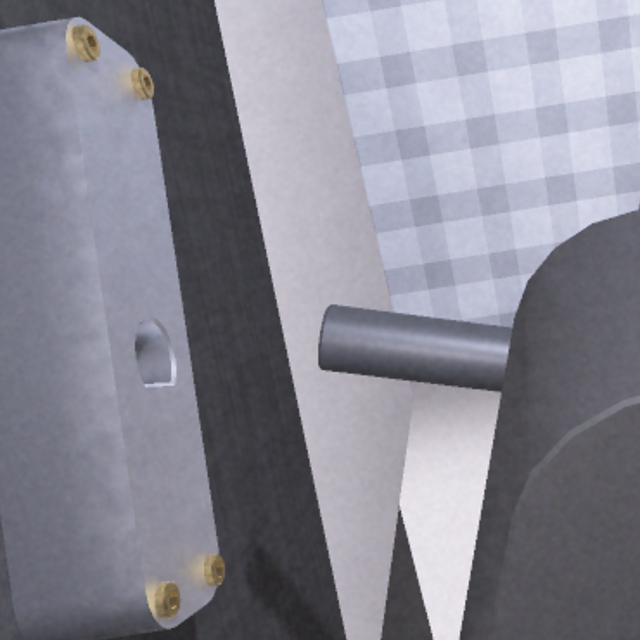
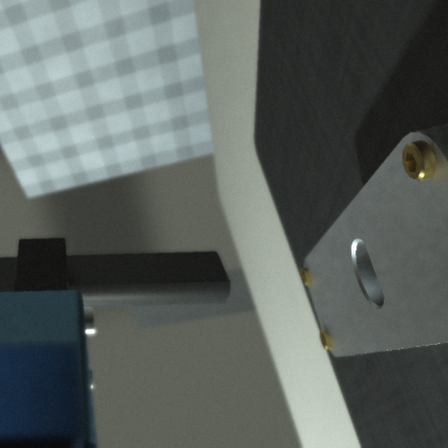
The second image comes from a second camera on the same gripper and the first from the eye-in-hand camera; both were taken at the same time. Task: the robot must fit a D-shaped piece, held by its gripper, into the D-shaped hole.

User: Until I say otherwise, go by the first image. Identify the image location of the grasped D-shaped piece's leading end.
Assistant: (324, 337)
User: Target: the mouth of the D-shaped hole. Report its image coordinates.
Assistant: (156, 358)
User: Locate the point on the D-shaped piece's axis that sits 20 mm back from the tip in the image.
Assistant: (428, 351)
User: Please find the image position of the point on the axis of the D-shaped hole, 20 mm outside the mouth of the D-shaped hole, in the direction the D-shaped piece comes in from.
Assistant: (262, 341)
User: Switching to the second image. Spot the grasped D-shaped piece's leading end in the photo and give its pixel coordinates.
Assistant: (222, 276)
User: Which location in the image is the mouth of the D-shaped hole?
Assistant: (366, 273)
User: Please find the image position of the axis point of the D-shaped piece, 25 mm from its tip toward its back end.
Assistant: (119, 279)
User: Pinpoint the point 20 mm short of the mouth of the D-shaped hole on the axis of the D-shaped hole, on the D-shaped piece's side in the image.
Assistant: (272, 289)
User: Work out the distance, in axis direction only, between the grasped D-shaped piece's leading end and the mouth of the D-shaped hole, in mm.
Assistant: 30
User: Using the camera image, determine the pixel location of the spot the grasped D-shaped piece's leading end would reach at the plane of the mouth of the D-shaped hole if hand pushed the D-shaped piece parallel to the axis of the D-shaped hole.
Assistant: (360, 252)
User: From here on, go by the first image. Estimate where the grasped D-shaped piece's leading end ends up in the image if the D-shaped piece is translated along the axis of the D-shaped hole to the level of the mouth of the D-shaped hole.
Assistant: (168, 362)
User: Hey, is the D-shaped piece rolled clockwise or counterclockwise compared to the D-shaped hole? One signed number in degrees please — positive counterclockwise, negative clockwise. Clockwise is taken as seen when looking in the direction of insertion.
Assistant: 34
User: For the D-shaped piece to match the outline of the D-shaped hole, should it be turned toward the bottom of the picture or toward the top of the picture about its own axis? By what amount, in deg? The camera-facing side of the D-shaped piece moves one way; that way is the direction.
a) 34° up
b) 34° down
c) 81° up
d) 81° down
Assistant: a
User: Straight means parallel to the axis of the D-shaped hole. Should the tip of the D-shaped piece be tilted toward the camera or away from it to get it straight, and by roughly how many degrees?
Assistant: Away from the camera, 5°
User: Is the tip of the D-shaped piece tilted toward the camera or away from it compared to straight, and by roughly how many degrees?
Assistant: Toward the camera, 5°
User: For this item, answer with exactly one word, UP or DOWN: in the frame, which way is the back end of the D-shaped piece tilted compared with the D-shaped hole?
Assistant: DOWN
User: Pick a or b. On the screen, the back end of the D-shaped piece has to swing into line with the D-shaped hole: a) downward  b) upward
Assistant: b
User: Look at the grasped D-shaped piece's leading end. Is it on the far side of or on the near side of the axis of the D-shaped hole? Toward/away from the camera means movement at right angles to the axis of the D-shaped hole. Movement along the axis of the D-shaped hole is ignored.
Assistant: Far side
